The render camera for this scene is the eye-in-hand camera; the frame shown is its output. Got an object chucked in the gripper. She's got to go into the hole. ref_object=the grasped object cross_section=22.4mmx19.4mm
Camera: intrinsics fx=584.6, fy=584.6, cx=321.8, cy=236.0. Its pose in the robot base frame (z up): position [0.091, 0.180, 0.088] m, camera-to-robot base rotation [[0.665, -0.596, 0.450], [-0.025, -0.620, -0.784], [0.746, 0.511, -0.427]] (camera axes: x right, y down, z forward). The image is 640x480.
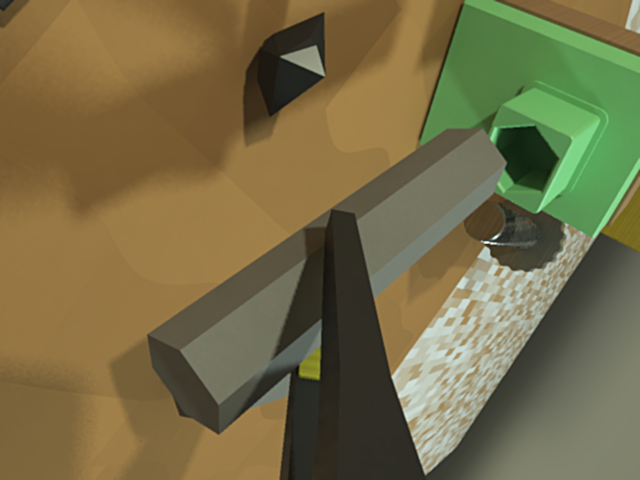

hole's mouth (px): [518, 160]
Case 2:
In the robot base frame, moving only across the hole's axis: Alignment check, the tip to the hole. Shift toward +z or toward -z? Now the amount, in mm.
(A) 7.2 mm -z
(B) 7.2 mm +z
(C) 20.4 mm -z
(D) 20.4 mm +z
B
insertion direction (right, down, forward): [0.64, -0.38, 0.66]
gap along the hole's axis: 19.5 mm
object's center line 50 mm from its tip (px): [357, 248]
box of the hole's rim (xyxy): [484, 126, 554, 191]
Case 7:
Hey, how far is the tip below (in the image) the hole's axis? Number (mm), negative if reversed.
-4.2
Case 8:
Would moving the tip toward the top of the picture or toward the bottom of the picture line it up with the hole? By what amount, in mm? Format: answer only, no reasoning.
down, 4.2 mm
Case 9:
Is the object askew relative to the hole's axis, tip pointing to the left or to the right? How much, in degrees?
right, 2°
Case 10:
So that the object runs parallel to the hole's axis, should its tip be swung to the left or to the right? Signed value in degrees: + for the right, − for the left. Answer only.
-2
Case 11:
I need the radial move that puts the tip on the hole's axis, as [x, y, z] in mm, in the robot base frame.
[-0.8, -2.5, 7.2]
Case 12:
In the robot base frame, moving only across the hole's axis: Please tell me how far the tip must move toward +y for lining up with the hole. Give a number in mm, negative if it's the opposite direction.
-2.5
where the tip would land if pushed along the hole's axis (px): [500, 142]
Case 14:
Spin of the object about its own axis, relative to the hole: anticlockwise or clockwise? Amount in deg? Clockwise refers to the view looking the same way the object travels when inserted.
clockwise, 2°
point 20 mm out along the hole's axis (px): [488, 181]
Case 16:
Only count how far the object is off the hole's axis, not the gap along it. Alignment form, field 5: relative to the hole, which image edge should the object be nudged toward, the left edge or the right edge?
Right edge
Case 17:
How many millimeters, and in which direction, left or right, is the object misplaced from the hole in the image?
6.4 mm, left
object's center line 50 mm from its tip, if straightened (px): [363, 228]
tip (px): [470, 161]
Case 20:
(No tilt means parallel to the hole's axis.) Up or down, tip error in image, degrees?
Up 7°
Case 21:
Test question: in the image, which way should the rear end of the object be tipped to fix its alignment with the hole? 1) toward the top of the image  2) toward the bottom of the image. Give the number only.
1
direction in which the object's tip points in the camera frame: [0.66, -0.48, 0.58]
